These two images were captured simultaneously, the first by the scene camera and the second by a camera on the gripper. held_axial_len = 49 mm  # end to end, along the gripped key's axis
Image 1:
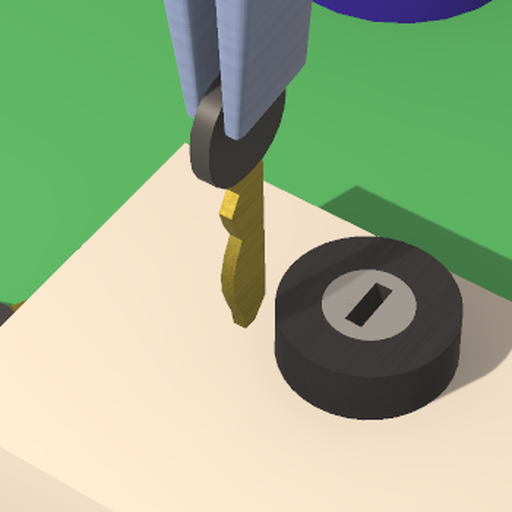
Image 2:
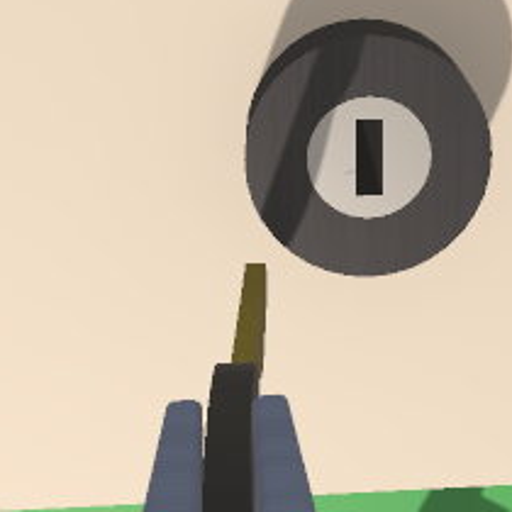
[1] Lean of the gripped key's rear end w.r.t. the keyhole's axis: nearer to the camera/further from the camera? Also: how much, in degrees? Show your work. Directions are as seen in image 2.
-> If it were straight, the gripped key would be seen about 23° from end-on
It's seen about 23° from end-on
Its rear end leans 23 - 23 = 0°
Answer: 0°
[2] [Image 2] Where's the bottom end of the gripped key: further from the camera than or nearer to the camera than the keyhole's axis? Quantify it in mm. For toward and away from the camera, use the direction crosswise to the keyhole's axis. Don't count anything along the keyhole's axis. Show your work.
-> Image 2: tip at (257, 287), keyhole at (369, 157)
Image 1: tip at (244, 320), keyhole at (368, 304)
Let g be the gap along the axis, d the offset away from image 2's camera, and s the offset to the right in image 2
s ≈ -13.8 mm
In image 2 it looks 10.4 mm out along the axis: 0.31 g + 0.94 d + 0.16 s = 10.4
In image 1 it looks -3.3 mm out along the axis: 0.66 g - 0.67 d - 0.32 s = -3.3
Solving: g = 1.4 mm, d = 12.9 mm
Answer: further, 12.9 mm
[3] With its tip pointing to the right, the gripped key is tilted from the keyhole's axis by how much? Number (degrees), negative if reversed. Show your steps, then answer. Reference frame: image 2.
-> Tip at (257, 287)
30 mm back along its center line: (240, 427)
If it were straight, that would be at (252, 431)
The difference has a component of 11.0 px to the left
At about 11.78 px/mm, that's 11.0 / 11.78 = 0.9 mm
Its rear end leans asin(0.9 / 30) = 2° that way, so its tip points to the right
Answer: 2
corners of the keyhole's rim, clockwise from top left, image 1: (376, 282), (393, 290), (361, 327), (344, 318)
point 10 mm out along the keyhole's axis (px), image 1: (371, 258)
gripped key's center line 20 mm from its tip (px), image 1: (241, 223)
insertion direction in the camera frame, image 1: [0.00, 0.73, 0.69]
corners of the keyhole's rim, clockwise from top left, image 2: (356, 119), (382, 119), (382, 194), (356, 195)
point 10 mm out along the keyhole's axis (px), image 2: (377, 186)
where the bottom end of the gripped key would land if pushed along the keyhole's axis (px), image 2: (257, 282)
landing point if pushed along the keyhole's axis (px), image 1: (244, 327)
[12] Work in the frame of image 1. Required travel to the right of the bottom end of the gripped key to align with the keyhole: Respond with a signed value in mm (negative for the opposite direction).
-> 18.2
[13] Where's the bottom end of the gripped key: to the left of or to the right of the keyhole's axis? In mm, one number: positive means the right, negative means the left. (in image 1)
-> -18.2
